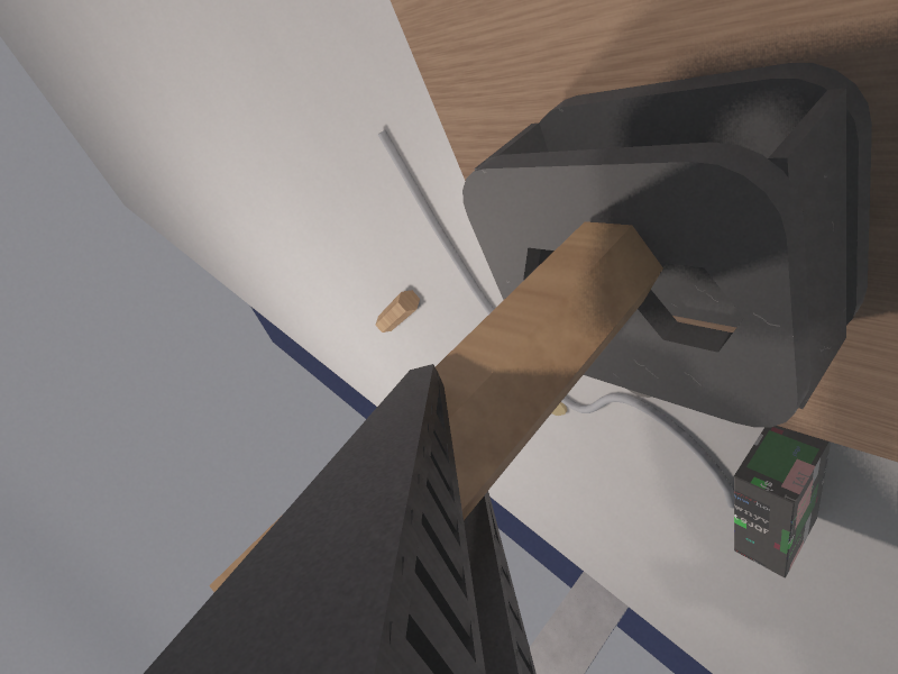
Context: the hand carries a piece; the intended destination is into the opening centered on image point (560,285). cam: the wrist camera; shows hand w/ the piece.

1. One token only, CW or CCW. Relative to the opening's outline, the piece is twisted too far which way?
CW

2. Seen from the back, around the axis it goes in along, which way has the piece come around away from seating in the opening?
Clockwise

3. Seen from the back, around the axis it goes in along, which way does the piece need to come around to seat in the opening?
Counterclockwise

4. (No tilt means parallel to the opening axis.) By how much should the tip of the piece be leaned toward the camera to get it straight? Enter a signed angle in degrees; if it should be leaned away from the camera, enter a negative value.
5°

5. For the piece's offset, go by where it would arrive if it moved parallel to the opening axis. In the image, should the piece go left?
Yes

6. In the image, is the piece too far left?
No

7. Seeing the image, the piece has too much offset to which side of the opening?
The right

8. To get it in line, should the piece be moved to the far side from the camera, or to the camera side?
To the far side from the camera, 23 mm.

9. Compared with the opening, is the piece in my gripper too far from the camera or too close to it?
It's too close to the camera.

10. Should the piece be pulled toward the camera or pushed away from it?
pushed
